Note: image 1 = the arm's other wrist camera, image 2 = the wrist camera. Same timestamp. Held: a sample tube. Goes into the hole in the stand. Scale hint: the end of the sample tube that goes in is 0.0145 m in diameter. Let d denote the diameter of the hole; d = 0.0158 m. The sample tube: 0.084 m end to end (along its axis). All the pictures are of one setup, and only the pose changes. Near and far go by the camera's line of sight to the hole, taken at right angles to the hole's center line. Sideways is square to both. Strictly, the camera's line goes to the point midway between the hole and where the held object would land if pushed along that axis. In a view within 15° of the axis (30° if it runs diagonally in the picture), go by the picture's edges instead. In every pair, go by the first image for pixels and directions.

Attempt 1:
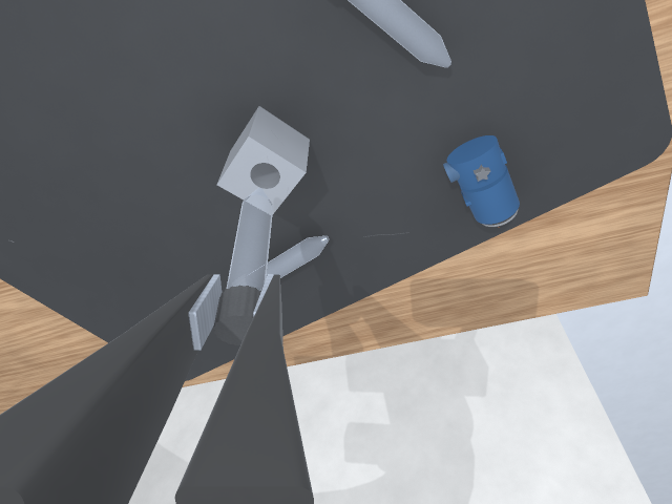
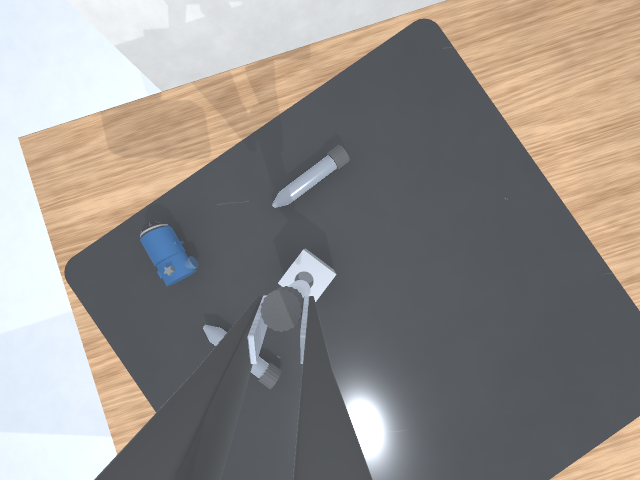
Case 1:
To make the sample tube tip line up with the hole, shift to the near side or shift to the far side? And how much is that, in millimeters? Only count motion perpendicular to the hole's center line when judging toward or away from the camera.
Far side, 2.5 mm
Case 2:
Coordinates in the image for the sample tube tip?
(259, 190)
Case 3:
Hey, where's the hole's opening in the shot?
(265, 176)
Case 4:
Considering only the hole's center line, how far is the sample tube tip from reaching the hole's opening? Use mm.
18.5 mm

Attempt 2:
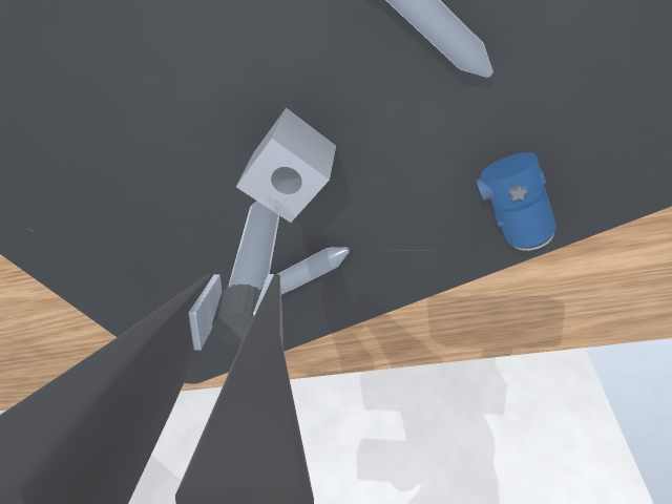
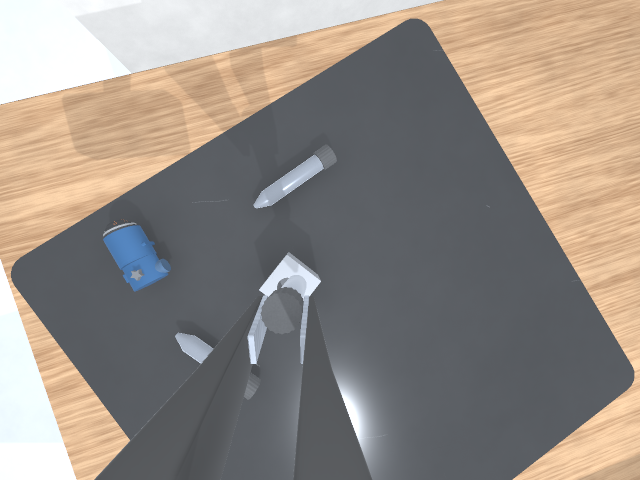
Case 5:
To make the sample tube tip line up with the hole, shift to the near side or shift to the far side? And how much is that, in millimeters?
Near side, 8.5 mm
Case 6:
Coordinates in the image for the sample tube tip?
(267, 198)
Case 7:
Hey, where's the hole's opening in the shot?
(286, 180)
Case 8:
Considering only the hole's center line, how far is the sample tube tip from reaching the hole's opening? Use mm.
8.1 mm

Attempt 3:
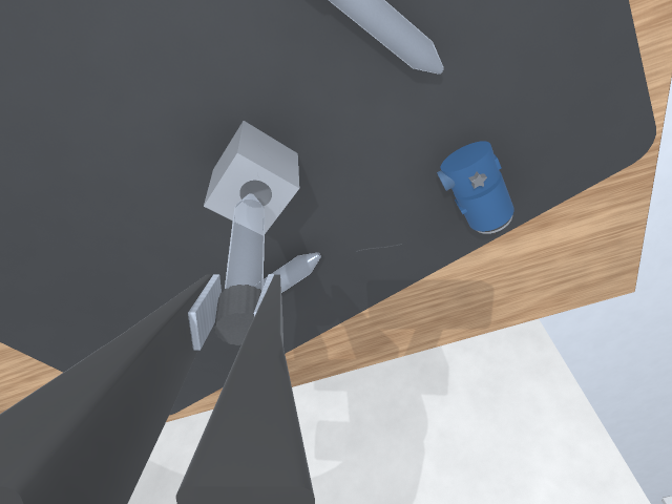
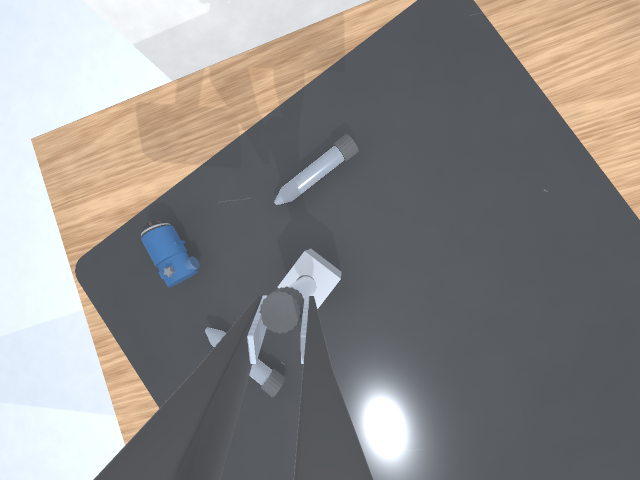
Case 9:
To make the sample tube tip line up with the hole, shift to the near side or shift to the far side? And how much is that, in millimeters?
Near side, 1.6 mm
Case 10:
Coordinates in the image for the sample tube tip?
(250, 196)
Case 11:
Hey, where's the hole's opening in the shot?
(255, 194)
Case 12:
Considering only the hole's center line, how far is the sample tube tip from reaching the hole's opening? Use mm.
0.2 mm

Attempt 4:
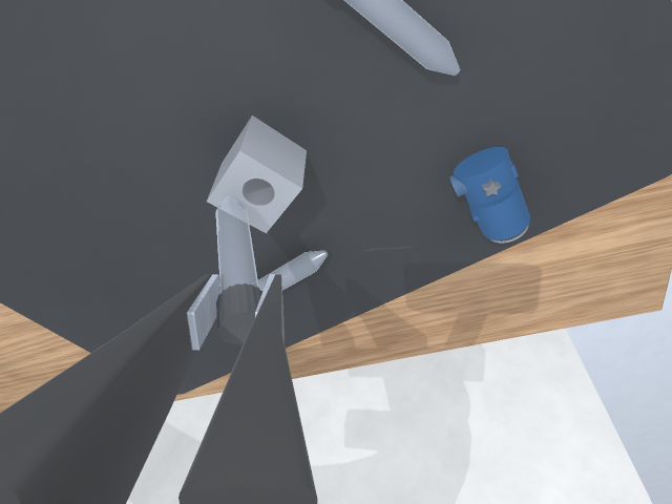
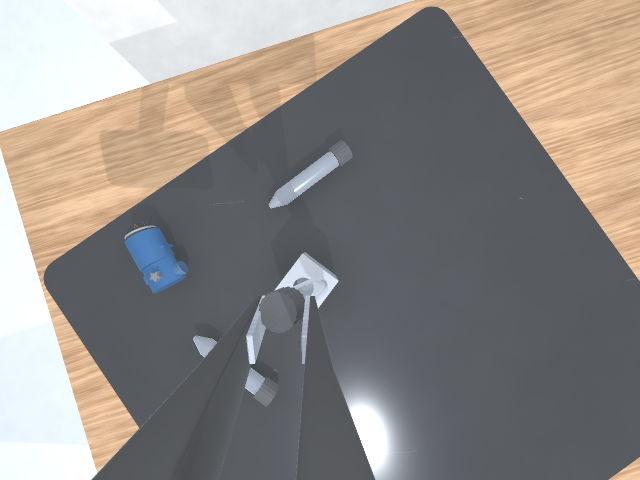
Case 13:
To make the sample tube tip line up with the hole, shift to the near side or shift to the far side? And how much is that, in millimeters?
Near side, 8.1 mm
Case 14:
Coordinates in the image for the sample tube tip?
(230, 198)
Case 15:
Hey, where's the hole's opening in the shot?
(258, 192)
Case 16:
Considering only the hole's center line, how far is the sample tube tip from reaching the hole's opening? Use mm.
0.9 mm
